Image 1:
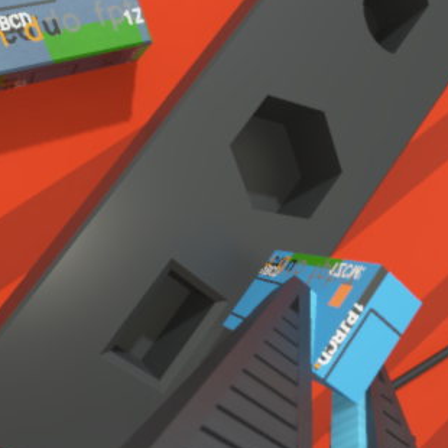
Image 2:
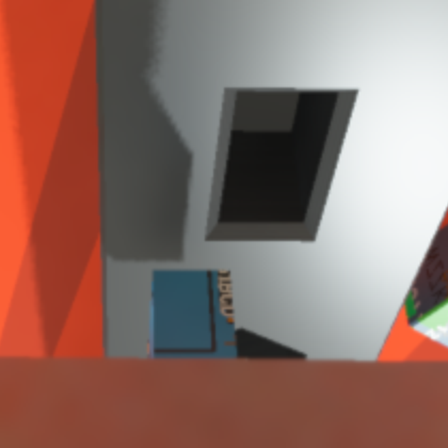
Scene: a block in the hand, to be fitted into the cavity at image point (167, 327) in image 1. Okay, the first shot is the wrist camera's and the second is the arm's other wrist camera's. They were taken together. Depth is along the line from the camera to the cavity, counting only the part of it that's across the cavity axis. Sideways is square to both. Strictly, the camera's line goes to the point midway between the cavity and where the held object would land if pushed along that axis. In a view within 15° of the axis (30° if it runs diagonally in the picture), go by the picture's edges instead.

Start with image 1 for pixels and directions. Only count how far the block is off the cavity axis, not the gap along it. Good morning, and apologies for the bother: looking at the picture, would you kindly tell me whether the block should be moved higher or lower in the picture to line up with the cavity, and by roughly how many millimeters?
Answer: Lower, by 16 mm

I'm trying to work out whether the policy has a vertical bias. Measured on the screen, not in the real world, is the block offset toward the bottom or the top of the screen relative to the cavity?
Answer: Top

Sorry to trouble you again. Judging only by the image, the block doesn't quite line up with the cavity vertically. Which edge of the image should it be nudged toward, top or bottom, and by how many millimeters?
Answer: Bottom, 16 mm

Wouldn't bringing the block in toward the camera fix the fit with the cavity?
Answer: Yes

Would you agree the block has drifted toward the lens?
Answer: No
